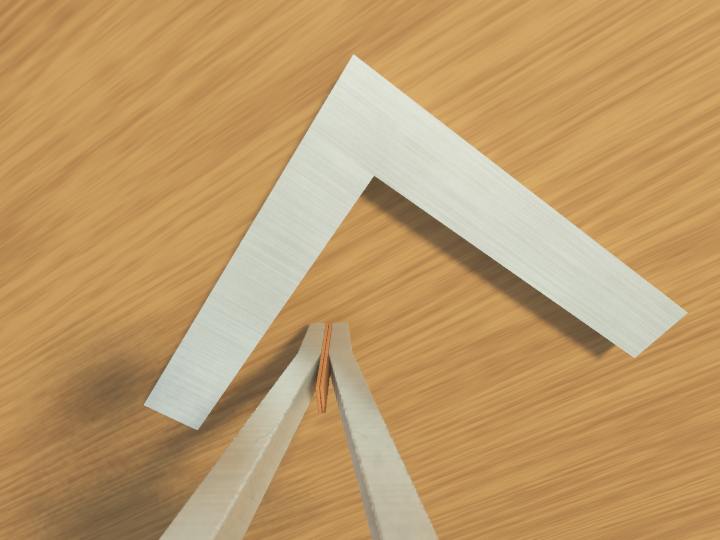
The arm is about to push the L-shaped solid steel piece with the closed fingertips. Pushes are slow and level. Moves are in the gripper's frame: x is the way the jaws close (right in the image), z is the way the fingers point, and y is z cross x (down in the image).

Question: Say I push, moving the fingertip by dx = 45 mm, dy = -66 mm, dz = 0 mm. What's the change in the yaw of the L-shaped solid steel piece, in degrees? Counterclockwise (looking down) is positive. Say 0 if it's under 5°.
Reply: 0

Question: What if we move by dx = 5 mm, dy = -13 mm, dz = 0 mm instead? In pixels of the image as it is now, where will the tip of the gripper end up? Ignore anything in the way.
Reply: [341, 302]
